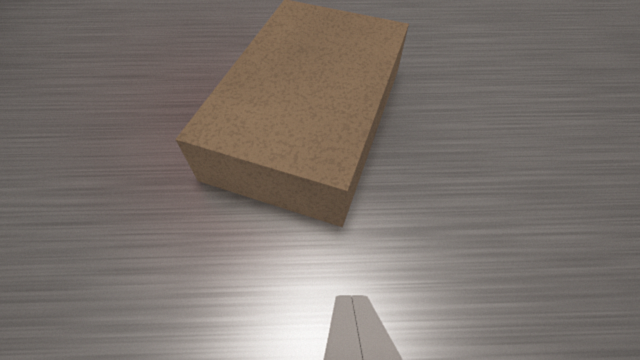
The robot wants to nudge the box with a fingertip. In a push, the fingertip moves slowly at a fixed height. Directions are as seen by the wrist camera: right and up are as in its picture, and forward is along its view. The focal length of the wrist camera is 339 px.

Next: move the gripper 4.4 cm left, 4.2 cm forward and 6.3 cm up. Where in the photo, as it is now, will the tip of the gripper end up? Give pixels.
(242, 124)

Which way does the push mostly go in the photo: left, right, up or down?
up

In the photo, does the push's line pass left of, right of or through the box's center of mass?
Left of it

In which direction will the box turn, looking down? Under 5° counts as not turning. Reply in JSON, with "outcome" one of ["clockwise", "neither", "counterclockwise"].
{"outcome": "clockwise"}
